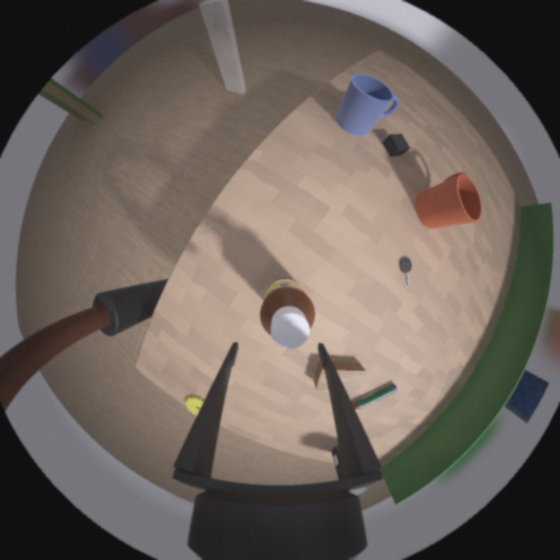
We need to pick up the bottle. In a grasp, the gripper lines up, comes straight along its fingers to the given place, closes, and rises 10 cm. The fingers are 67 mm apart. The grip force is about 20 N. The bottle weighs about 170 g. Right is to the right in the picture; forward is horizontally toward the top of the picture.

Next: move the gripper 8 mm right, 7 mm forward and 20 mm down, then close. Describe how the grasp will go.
It slips out of the fingers as they lift.

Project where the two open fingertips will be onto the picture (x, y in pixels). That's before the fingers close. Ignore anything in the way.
(251, 329) and (322, 329)

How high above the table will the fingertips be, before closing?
99 mm
